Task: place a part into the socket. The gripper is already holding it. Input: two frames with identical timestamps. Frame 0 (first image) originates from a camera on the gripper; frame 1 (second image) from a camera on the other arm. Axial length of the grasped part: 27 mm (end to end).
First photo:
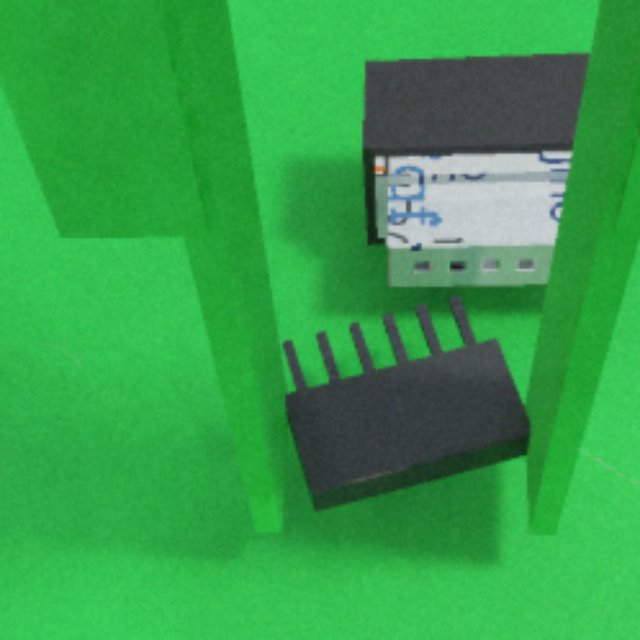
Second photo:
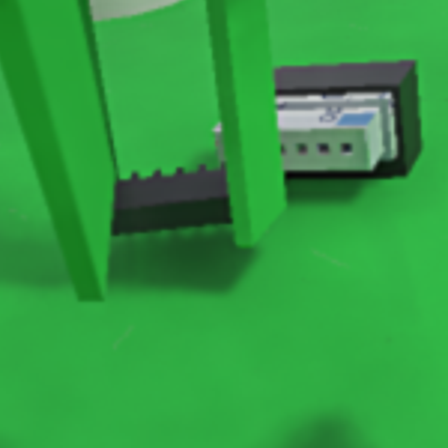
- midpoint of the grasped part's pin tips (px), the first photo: (370, 321)
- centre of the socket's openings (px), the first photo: (508, 265)
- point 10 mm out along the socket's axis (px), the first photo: (509, 322)
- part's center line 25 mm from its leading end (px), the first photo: (419, 463)
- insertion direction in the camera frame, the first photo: [0.04, -0.93, 0.36]
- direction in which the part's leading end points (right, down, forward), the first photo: [-0.25, -0.89, 0.39]
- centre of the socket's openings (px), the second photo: (290, 150)
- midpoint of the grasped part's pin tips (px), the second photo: (191, 168)
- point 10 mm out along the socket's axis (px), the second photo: (276, 167)
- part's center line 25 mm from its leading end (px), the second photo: (181, 212)
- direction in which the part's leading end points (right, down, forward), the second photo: [0.09, -0.50, 0.86]
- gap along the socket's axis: 9.1 mm
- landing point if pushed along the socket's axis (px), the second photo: (206, 153)
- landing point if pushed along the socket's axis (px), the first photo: (372, 269)
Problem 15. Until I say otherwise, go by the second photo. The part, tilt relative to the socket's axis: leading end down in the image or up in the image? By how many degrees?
down, 4°
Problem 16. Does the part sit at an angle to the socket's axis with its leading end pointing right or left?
left
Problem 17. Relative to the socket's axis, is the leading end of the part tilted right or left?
left
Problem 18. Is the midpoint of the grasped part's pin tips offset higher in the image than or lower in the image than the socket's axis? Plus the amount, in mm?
lower, 4.1 mm
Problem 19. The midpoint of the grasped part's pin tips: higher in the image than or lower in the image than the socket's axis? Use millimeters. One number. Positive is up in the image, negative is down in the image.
-4.1
